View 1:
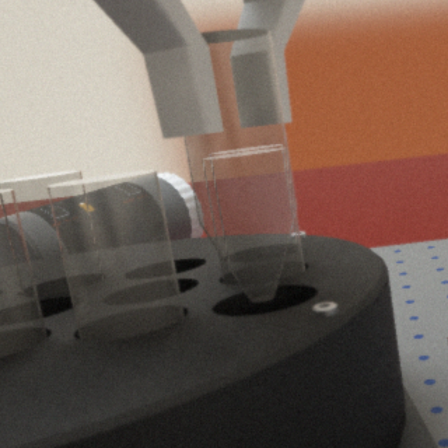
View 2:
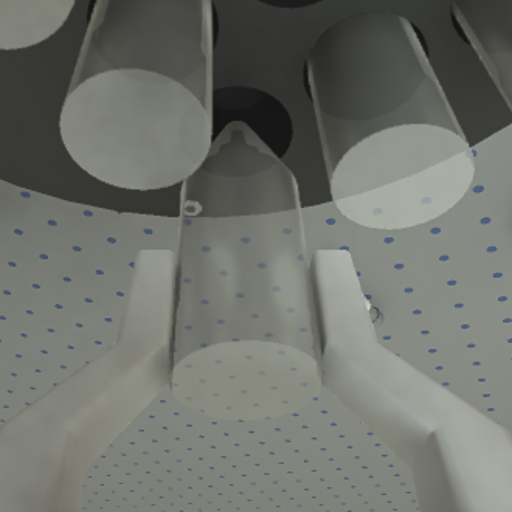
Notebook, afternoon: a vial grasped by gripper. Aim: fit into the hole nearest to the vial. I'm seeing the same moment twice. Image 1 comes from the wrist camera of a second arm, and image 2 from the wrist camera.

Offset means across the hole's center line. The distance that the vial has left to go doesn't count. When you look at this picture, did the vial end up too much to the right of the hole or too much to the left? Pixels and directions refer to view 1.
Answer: left
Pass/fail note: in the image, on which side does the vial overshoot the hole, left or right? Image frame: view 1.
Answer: Left
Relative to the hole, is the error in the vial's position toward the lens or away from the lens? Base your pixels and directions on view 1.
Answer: Away from the lens
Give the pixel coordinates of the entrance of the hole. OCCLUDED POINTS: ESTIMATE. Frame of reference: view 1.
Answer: (265, 299)
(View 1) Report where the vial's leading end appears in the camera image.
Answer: (262, 298)
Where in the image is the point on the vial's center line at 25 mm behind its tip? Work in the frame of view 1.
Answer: (249, 218)
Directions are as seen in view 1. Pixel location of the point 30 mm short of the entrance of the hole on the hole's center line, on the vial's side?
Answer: (249, 202)
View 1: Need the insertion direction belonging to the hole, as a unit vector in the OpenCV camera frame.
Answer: [0.12, 0.98, 0.18]
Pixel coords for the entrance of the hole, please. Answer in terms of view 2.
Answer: (235, 134)
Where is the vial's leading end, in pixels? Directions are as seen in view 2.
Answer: (236, 131)
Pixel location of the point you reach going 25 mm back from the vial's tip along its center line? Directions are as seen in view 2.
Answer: (239, 192)
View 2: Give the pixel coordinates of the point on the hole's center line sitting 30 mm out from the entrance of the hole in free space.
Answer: (238, 209)
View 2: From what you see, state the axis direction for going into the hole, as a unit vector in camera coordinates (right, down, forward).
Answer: [0.00, -0.69, 0.72]
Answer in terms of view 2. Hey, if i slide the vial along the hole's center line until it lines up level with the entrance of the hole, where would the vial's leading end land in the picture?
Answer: (236, 131)
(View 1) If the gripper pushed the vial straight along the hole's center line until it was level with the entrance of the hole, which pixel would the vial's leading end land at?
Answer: (262, 299)
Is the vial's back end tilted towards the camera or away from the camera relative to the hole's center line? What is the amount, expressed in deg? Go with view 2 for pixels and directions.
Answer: 0.0 degrees
